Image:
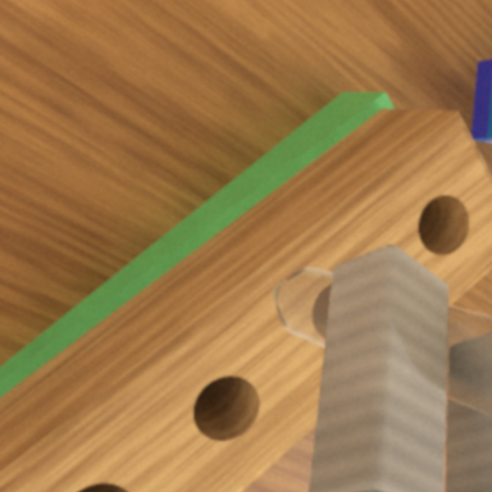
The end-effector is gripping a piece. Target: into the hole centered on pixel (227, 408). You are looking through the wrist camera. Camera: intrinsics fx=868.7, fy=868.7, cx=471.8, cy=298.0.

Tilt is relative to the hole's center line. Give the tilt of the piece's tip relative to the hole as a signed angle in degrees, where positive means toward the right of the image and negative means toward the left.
-6°
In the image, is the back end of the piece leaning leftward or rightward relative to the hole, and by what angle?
Rightward, 6°
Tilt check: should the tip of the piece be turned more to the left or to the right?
right
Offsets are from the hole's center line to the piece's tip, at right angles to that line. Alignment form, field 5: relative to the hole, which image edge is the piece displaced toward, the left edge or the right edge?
Right edge
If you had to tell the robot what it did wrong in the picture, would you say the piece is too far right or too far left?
I'd say it's too far right.
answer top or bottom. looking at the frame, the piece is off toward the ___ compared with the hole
top
